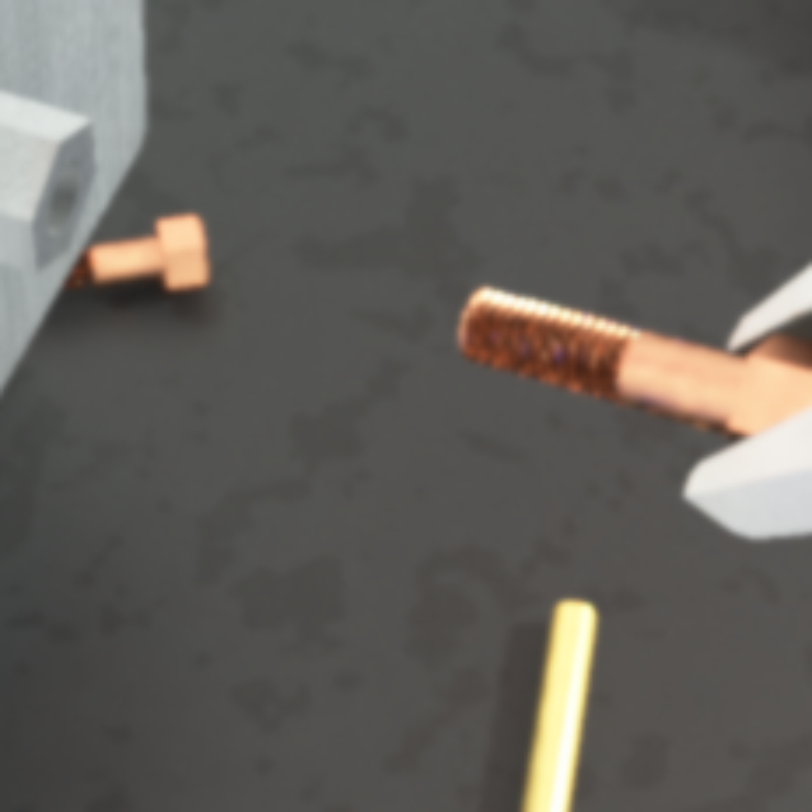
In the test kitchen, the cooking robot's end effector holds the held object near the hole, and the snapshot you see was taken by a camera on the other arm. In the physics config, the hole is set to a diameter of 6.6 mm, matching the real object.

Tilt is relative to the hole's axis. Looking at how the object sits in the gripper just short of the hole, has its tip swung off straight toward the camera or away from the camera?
Its tip has swung 19° away from the camera.
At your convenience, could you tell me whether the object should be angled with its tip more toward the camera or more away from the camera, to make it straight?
Toward
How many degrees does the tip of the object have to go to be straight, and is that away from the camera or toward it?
19°, toward the camera
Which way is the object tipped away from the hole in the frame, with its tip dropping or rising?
dropping
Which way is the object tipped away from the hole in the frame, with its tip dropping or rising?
dropping
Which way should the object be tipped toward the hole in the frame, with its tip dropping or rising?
rising
